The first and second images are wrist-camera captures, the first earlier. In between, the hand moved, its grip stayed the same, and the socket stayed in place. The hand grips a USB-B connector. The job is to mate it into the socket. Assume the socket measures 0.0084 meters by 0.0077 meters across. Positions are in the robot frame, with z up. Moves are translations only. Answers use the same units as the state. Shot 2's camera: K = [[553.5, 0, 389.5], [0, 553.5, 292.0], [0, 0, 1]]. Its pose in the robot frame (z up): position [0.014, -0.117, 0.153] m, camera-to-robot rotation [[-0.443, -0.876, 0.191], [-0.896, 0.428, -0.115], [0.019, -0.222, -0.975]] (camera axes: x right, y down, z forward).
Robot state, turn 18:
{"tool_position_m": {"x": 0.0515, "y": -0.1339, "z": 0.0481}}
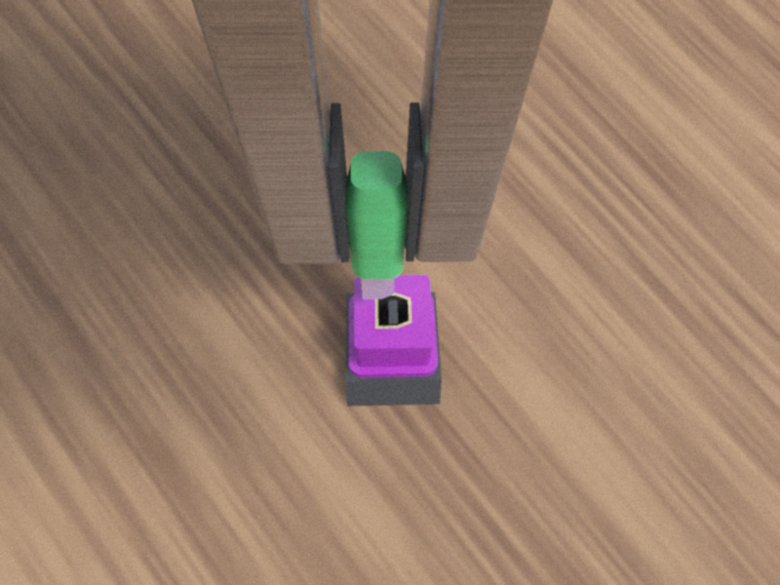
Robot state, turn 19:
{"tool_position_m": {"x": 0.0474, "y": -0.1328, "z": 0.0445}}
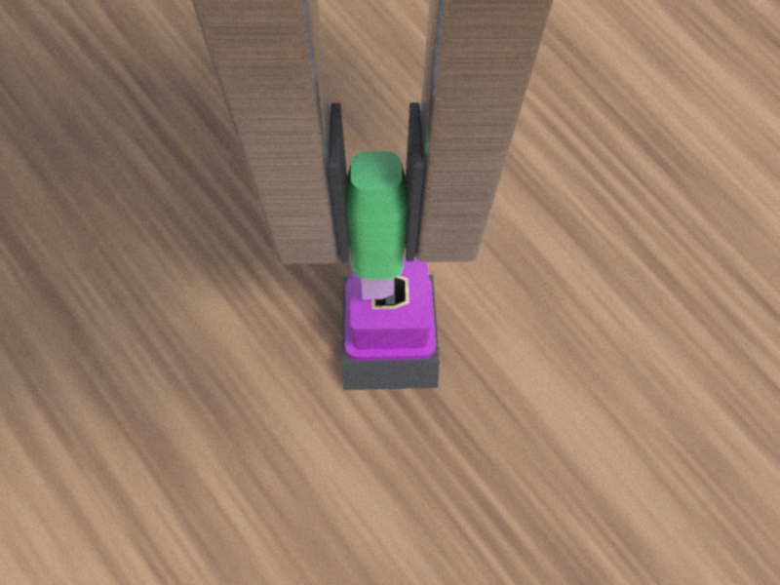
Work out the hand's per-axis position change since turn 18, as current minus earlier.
{"x": -0.0041, "y": 0.0011, "z": -0.0036}
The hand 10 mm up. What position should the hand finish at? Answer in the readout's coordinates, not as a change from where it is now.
{"x": 0.0474, "y": -0.1328, "z": 0.0545}
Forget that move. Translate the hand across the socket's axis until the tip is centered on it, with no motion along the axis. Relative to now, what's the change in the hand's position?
{"x": -0.0011, "y": -0.0028, "z": -0.0001}
